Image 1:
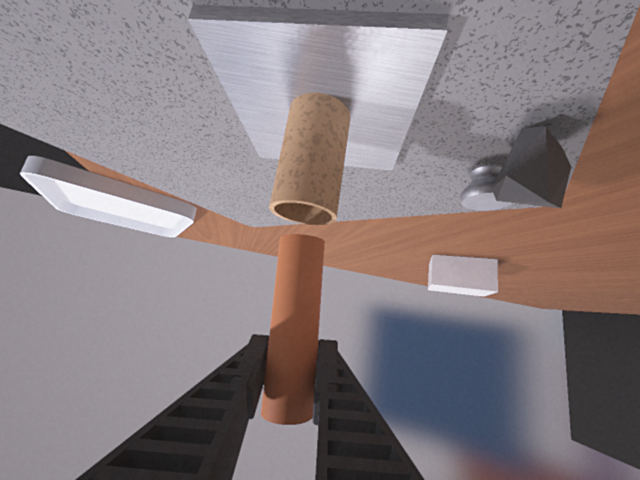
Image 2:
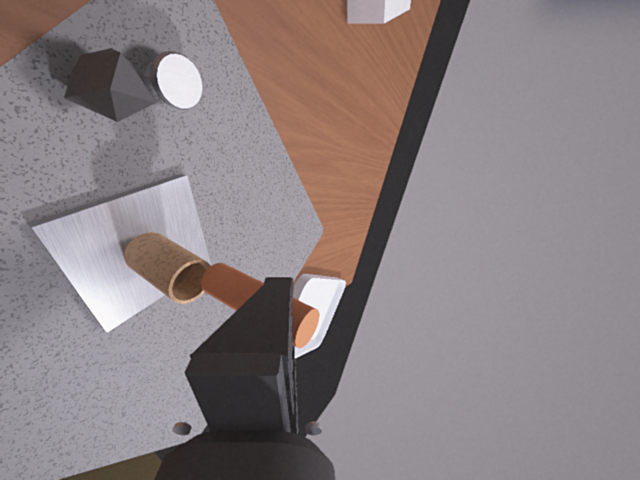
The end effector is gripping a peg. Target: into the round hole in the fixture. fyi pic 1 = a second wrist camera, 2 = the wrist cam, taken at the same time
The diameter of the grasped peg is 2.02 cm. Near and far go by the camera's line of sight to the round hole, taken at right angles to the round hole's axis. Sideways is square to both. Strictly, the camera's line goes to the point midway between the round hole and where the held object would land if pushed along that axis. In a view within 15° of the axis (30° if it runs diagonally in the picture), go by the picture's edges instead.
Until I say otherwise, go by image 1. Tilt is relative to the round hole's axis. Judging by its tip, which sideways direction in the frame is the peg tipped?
Left
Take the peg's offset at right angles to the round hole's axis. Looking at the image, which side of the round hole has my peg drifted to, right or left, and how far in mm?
Right, 1.7 mm
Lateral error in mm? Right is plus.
1.7 mm
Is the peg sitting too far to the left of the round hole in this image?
No
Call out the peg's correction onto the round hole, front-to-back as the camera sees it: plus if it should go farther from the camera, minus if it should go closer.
-10.0 mm
